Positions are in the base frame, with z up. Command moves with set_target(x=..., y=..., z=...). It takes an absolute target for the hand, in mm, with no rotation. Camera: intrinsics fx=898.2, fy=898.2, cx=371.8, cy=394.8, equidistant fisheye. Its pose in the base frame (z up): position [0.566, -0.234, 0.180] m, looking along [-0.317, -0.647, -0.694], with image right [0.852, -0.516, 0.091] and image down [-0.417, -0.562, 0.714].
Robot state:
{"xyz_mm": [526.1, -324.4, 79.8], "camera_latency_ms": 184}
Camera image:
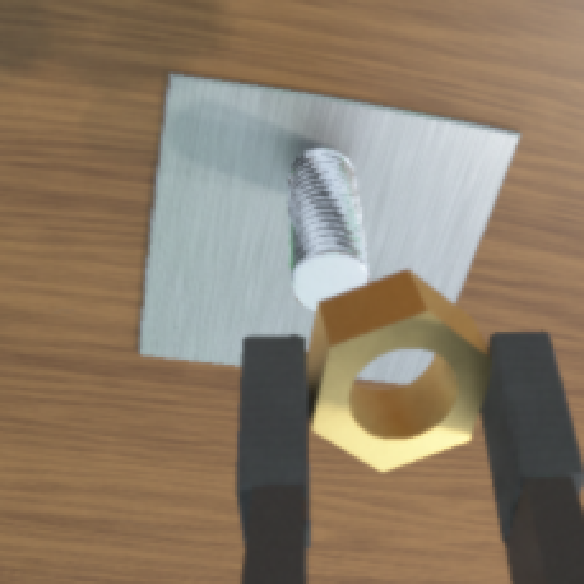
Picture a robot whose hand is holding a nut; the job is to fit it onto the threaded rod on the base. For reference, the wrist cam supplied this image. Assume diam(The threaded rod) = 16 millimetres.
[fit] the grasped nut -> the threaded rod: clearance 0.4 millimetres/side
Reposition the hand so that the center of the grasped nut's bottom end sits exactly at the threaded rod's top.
set_target(x=513.9, y=-329.8, z=49.1)
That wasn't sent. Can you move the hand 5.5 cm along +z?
set_target(x=526.1, y=-324.4, z=134.8)
